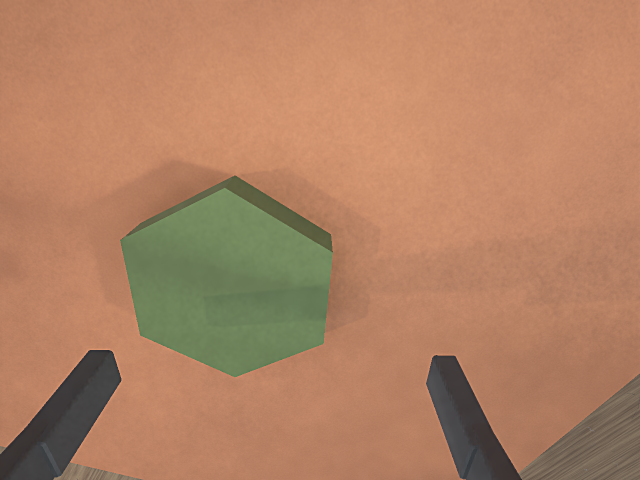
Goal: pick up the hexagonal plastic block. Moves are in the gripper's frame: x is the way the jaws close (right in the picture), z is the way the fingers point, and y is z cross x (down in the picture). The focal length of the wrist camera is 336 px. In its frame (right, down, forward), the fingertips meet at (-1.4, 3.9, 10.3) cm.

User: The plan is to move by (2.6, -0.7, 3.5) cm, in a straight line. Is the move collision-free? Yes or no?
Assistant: No

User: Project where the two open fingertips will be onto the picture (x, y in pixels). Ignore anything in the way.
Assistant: (228, 283) and (468, 288)

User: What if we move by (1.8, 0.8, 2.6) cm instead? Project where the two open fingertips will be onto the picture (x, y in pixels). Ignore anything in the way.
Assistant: (207, 328) and (451, 333)

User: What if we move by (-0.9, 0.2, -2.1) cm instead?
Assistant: (40, 434) and (417, 438)

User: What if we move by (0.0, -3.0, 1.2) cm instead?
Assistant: (116, 260) and (433, 267)

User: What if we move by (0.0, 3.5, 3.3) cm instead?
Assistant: (176, 364) and (392, 368)

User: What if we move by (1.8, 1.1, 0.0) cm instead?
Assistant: (184, 392) and (478, 395)

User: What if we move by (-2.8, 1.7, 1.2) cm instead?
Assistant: (67, 371) and (333, 375)
